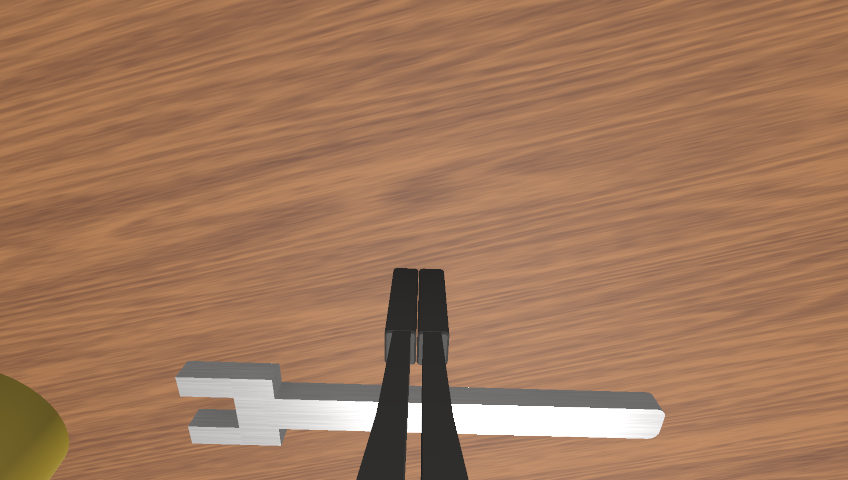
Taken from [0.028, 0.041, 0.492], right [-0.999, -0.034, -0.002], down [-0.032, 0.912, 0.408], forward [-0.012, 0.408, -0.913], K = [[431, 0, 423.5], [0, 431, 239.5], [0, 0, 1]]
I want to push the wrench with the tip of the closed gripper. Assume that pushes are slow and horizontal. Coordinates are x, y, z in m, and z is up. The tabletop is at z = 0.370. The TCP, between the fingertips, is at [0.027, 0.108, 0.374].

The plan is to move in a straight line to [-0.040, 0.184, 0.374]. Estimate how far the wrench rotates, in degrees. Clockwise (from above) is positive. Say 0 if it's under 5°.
18
